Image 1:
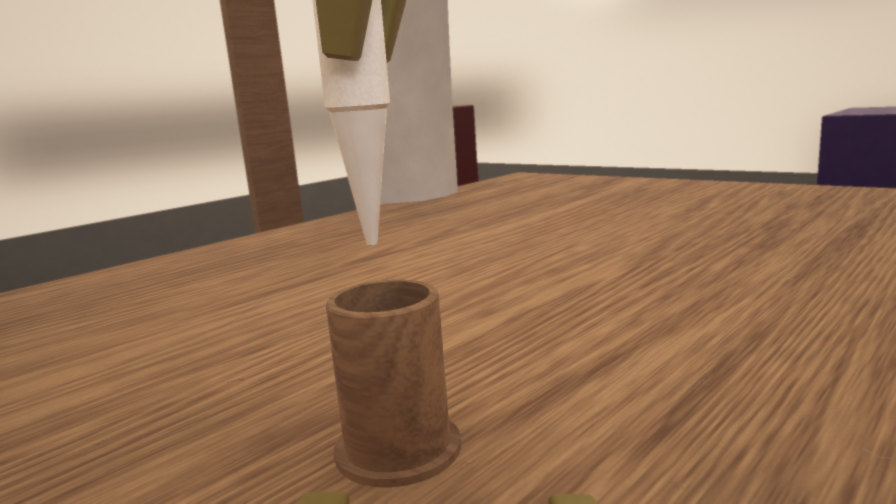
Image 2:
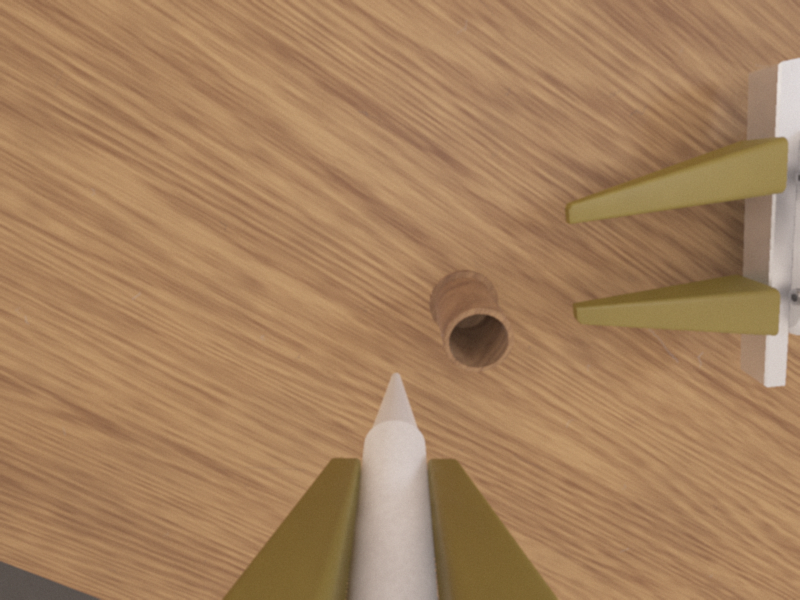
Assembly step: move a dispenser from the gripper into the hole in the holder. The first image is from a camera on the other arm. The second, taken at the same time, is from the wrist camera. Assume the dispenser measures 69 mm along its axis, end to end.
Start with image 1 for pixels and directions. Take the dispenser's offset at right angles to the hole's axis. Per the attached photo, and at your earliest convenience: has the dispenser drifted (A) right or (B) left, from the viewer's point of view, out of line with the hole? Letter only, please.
B
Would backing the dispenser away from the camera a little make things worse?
Yes
